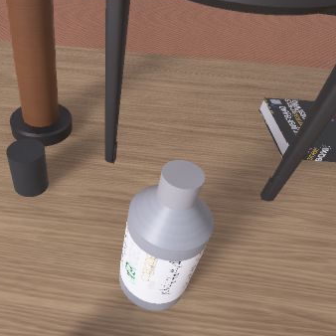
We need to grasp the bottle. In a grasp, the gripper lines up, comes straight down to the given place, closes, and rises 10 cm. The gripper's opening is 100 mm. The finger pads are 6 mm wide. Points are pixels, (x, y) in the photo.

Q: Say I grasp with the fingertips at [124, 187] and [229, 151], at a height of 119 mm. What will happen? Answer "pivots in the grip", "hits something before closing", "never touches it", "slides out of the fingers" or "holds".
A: never touches it
